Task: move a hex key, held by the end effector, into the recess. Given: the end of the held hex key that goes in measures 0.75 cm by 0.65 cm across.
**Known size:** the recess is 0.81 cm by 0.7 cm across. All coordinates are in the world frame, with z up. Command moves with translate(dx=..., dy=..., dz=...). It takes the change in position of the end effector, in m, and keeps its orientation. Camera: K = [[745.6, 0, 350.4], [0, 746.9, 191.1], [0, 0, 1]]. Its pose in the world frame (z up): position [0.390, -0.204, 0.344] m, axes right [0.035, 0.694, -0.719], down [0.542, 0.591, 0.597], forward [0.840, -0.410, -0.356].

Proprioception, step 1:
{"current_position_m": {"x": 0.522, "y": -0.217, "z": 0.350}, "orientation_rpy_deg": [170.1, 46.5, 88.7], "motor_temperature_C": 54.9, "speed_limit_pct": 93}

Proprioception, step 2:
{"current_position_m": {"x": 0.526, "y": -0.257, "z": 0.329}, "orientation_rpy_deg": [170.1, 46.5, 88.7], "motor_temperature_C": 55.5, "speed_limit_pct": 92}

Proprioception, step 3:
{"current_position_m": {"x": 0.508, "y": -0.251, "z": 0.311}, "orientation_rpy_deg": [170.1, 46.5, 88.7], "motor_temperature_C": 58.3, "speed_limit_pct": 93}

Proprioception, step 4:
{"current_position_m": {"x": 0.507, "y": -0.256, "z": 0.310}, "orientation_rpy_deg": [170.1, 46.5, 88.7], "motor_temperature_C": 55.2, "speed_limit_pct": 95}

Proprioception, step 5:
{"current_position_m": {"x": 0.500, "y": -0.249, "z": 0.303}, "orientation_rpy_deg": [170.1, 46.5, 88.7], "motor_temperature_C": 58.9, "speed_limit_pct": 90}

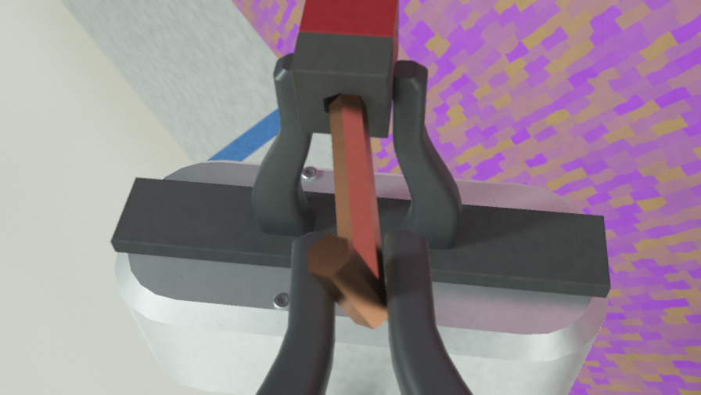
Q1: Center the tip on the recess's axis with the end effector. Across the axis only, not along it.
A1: translate(dx=0.002, dy=-0.001, dz=0.001)
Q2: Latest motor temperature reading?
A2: 58.9 C
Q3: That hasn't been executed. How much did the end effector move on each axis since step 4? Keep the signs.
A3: {"x": -0.007, "y": 0.007, "z": -0.007}
